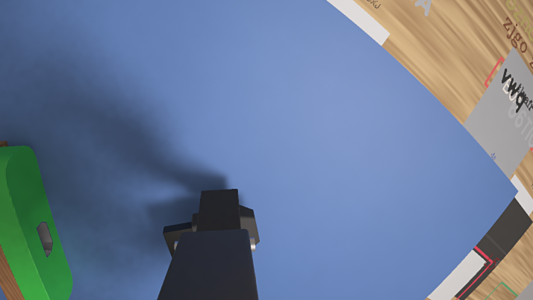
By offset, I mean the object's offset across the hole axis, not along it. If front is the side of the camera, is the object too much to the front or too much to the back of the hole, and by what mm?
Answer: Too much to the front, 2.1 mm.
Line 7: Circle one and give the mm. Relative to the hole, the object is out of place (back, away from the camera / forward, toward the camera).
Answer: Forward, toward the camera, 2.1 mm
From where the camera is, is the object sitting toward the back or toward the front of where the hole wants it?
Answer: front
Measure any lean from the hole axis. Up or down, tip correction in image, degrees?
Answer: Up 8°
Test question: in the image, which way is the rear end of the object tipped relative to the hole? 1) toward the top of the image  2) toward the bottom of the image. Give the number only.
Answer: 1
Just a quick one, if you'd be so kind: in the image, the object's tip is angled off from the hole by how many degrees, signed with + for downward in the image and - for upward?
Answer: +8°
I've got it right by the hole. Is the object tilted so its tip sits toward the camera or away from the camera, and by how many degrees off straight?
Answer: Tip away from the camera, 4°
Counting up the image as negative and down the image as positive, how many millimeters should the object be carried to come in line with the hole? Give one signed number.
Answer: -1.4 mm
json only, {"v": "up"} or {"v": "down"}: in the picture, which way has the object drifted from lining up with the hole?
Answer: {"v": "down"}
